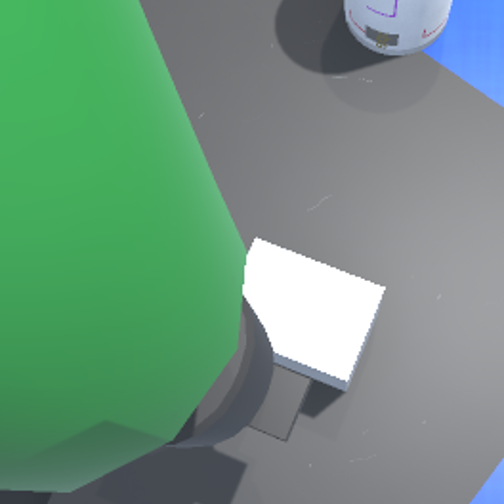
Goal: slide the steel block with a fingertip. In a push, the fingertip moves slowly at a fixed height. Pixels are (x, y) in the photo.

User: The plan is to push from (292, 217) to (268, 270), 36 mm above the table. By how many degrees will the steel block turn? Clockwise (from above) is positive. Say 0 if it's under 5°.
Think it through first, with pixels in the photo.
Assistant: In the photo, it goes mostly down.
The center of mass is at (303, 319). Projected to the push's height, it's at (302, 314).
The push's line passes left of the center of mass.
Pushing down, left of the center of mass, turns it counterclockwise.
Answer: -22
